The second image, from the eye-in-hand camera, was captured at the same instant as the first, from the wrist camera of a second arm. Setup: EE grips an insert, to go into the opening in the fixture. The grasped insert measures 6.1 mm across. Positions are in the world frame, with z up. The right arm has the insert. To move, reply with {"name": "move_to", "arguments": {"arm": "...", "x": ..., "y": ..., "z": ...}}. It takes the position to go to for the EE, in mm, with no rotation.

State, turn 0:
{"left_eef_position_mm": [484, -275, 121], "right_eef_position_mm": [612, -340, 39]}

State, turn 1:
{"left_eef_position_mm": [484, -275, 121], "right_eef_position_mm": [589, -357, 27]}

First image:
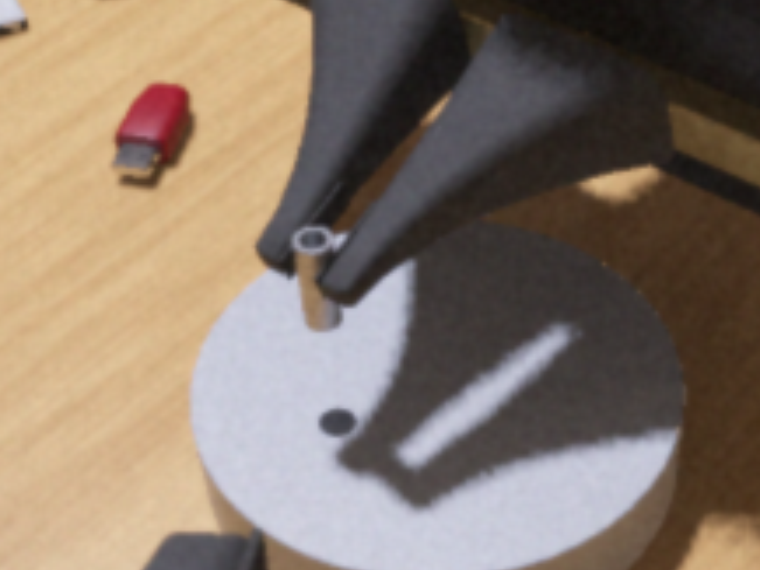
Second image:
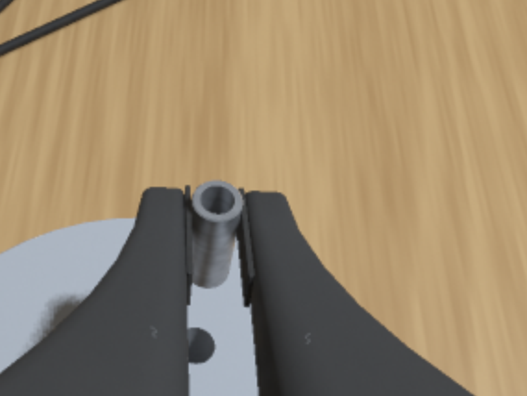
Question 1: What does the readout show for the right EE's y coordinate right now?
-357 mm

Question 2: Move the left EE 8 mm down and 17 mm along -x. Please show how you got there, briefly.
Now at [484, -275, 121]
Move by [-17, 0, -8]
x: 484 - 17 = 467
y: -275 + 0 = -275
z: 121 - 8 = 113
=> {"name": "move_to", "arguments": {"arm": "left", "x": 467, "y": -275, "z": 113}}
